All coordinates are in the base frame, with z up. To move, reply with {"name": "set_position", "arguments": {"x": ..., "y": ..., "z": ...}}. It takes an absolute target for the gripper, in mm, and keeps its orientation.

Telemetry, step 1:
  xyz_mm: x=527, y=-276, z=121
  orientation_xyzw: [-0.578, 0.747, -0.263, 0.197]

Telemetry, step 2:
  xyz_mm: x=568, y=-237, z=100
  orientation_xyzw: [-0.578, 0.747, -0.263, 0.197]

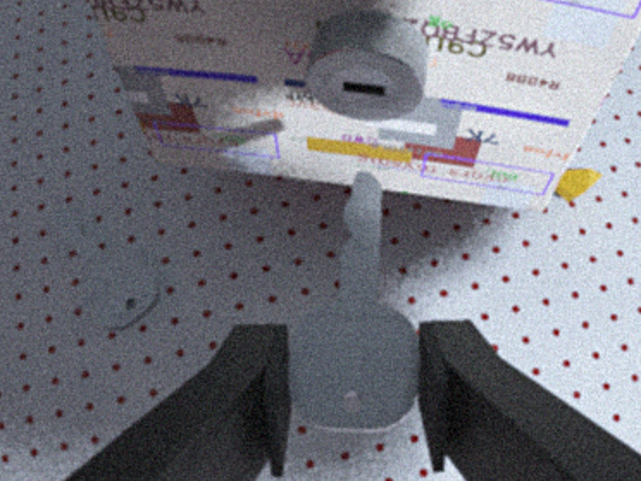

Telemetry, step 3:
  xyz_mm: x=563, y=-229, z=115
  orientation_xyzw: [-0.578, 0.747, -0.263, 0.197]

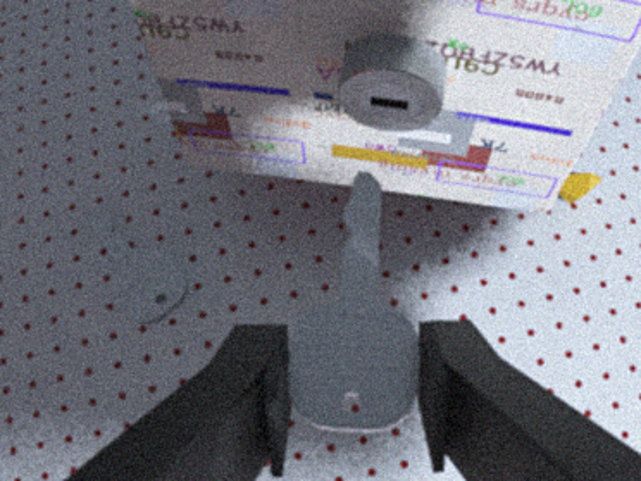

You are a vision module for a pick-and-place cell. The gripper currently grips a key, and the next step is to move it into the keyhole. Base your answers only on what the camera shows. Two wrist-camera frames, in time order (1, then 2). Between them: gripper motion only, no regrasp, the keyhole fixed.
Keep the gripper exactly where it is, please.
{"name": "set_position", "arguments": {"x": 563, "y": -229, "z": 115}}
